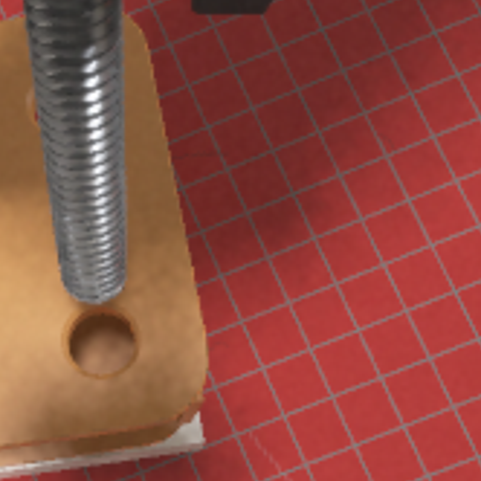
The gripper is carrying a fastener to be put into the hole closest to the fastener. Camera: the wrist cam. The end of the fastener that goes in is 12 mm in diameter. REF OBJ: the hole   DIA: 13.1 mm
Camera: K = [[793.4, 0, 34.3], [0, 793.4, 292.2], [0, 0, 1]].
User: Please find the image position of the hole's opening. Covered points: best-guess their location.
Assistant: [100, 339]
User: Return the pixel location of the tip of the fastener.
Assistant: [93, 277]
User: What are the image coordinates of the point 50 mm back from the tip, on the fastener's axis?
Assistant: [76, 57]
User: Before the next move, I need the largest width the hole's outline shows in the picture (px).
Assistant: 69 px
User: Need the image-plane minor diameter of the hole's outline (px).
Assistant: 67 px
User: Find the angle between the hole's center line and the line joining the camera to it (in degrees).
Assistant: 12°
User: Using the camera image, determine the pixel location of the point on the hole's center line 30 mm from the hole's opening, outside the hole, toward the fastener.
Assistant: [91, 299]
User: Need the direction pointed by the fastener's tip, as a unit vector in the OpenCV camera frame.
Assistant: [0.10, 0.54, 0.84]
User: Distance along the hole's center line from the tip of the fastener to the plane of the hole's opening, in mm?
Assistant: Unclear from nearly end-on: roughly 7 to 23 mm. A look from the side would settle it.
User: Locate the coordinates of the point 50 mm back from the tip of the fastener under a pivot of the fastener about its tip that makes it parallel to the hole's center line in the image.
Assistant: [70, 160]
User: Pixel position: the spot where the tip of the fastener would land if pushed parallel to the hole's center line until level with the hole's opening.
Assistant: [96, 293]
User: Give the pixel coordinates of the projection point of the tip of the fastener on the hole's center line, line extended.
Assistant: [97, 326]
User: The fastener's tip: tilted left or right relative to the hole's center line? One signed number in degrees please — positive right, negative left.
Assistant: -1
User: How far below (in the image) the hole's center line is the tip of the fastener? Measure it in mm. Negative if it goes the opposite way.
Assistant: -9
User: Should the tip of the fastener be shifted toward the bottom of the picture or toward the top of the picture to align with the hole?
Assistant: Down
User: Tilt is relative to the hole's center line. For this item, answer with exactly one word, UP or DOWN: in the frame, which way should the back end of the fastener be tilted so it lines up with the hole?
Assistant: DOWN
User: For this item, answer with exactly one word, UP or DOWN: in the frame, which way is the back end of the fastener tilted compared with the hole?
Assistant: UP
